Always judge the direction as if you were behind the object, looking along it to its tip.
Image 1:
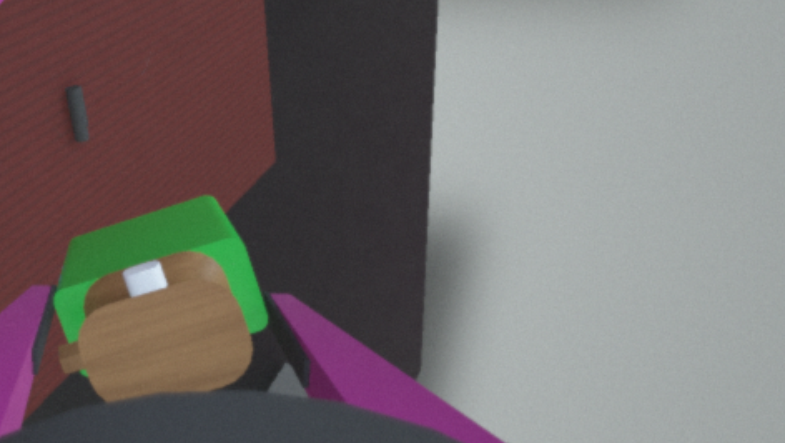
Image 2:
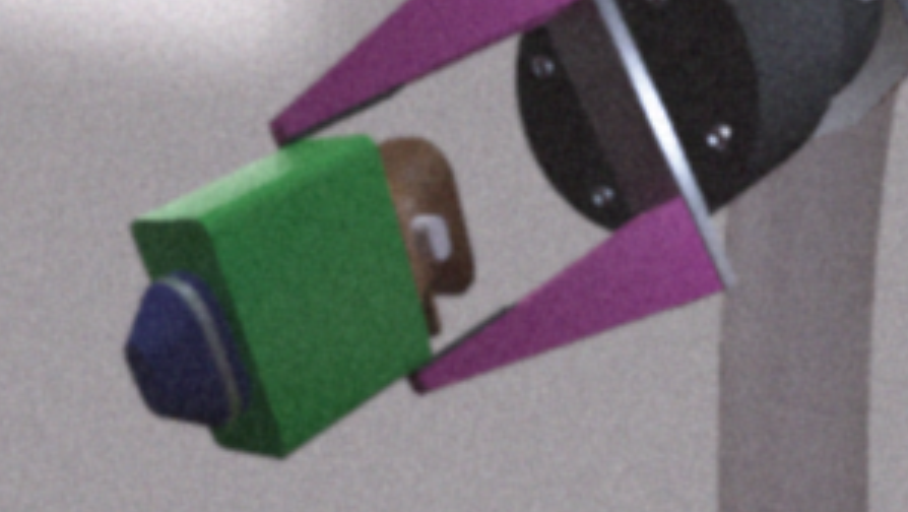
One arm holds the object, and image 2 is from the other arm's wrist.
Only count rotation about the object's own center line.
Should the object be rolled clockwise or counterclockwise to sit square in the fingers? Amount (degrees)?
clockwise, 20°
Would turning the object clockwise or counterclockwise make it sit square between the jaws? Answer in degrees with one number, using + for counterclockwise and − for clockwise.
-20
